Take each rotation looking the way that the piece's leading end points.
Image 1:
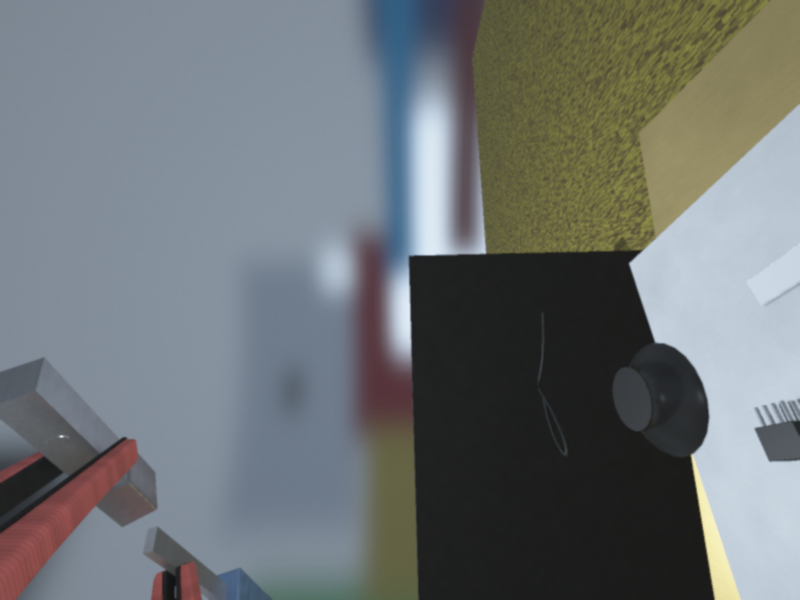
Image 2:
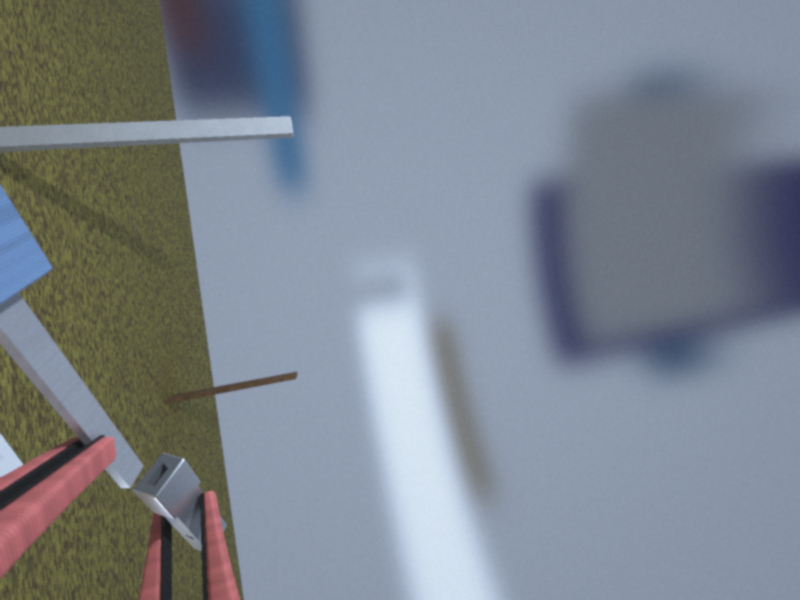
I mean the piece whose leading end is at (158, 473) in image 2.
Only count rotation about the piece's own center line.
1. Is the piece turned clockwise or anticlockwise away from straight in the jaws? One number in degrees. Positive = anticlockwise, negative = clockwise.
31
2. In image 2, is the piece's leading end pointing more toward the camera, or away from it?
toward
